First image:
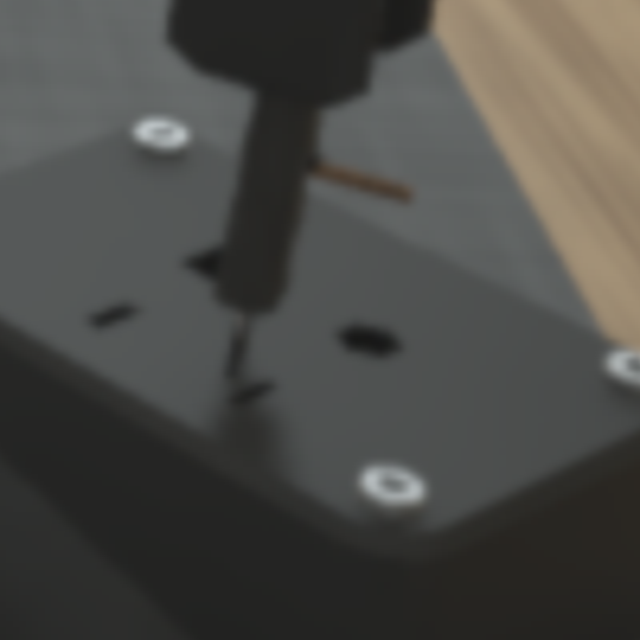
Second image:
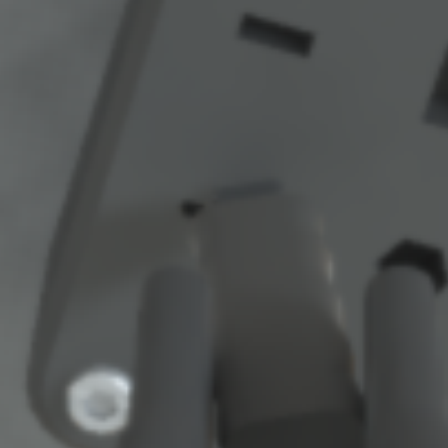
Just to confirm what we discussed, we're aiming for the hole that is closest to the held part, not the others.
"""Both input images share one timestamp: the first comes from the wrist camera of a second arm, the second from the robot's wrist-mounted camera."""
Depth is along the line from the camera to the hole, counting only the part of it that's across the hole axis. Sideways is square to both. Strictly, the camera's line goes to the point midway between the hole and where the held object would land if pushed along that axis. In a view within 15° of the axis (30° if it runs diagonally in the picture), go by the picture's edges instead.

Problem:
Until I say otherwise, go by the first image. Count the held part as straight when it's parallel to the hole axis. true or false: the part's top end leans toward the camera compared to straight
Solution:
false
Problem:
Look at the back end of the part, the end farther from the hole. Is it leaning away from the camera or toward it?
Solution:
Away
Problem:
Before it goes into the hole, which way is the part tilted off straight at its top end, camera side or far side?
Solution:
Far side
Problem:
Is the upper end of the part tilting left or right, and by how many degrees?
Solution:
Right, 3 degrees
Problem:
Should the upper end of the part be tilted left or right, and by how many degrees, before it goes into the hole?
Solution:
Left, 3 degrees
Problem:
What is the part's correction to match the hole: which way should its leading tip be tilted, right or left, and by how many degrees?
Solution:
Right, 3 degrees
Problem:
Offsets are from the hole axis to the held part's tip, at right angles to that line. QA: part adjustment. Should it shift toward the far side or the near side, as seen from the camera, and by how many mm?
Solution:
Near side, 3 mm
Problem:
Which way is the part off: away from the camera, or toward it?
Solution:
away
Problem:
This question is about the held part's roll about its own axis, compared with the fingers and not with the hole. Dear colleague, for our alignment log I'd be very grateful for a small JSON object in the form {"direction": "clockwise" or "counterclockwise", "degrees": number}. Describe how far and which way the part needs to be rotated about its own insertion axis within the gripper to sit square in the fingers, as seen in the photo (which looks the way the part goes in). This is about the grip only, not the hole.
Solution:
{"direction": "clockwise", "degrees": 8}
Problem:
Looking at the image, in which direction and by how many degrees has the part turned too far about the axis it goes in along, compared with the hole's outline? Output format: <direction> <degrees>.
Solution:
counterclockwise 25
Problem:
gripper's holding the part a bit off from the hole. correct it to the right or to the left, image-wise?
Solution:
to the right
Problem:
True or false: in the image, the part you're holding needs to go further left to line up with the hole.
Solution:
False
